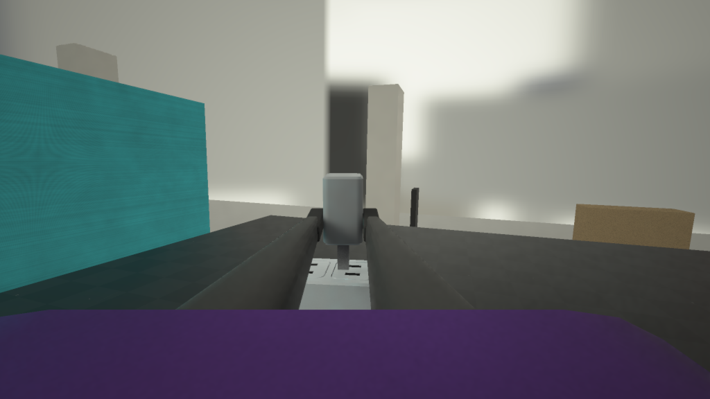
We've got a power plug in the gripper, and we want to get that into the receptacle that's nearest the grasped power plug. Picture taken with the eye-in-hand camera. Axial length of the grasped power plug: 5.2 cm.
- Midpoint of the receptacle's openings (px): (353, 270)
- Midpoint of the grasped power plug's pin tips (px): (343, 265)
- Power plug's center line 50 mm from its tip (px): (343, 178)
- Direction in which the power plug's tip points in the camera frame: [0.00, 0.98, 0.17]
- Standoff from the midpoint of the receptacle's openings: 2.9 mm
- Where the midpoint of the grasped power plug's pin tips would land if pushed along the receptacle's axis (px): (343, 270)

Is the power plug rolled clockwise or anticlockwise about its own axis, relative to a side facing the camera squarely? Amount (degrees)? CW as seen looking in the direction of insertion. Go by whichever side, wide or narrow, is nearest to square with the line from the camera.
Clockwise, 2.2°

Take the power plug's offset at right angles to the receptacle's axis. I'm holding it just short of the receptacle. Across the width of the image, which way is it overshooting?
To the left.

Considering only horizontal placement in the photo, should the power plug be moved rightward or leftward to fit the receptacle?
It should be moved rightward.

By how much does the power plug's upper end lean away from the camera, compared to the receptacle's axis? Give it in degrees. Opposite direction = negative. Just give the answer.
-2.7

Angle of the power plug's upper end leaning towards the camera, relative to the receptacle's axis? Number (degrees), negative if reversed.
2.7

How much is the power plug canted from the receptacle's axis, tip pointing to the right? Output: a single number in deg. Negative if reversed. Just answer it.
0.9
